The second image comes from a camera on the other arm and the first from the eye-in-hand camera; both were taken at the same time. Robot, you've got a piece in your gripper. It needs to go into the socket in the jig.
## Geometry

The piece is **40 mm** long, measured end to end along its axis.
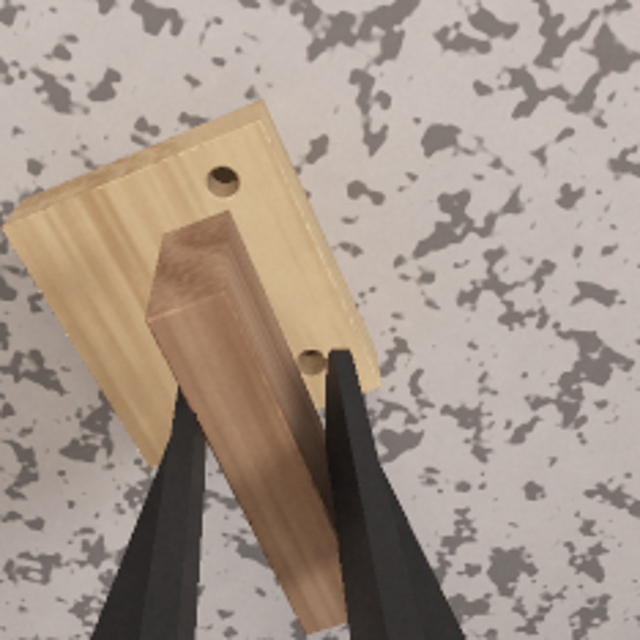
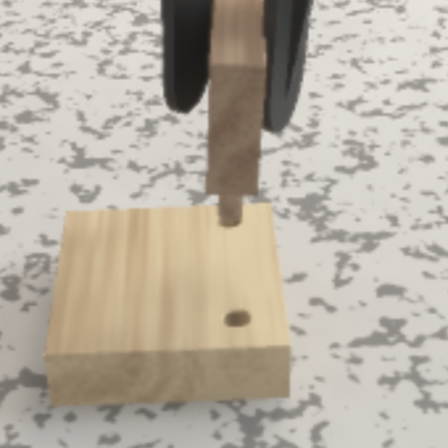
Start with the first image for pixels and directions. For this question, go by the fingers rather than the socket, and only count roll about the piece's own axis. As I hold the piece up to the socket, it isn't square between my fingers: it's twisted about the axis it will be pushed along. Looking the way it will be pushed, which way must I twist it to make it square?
Clockwise

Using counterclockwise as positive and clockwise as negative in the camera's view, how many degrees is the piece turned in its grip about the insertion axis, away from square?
+21.6°

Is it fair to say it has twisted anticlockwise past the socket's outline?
No

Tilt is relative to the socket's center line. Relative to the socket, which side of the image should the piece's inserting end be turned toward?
Right

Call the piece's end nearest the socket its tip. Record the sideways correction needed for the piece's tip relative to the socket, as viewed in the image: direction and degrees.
Right, 3.0°

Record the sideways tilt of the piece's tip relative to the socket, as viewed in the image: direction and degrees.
Left, 3.0°

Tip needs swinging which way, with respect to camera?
Toward the camera.

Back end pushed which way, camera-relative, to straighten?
Away from the camera.

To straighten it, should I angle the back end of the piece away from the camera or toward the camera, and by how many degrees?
Away from the camera, 1.5 degrees
